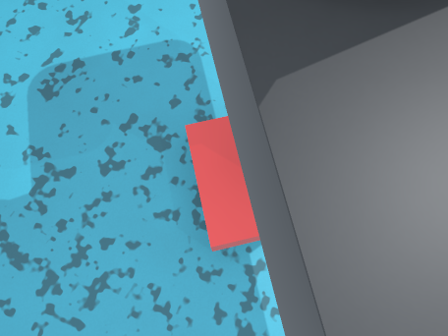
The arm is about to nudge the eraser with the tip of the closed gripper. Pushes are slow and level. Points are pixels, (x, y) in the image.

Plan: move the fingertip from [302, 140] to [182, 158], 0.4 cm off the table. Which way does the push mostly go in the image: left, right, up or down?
left

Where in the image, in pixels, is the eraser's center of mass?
[222, 181]

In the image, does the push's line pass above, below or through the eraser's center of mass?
Above it

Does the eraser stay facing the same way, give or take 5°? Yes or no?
No
